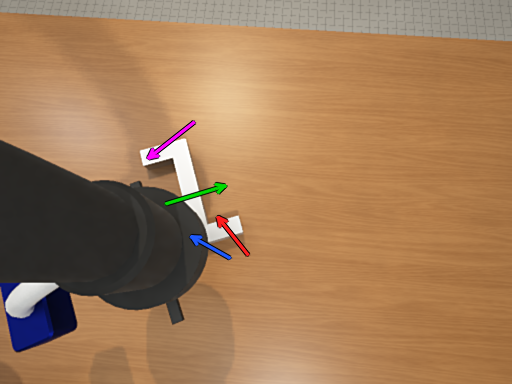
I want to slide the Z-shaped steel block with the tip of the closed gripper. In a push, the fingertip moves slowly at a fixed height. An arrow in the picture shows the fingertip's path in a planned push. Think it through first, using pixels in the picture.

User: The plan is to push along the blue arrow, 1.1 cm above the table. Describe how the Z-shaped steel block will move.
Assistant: Center of mass: [191, 192]
Path: [229, 257] to [191, 236]
Looking along the push, its line passes 4.1 cm left of the center of mass.
Pushing on the left turns it clockwise.
Answer: It slides, and turns clockwise by about 10° (seen from above).
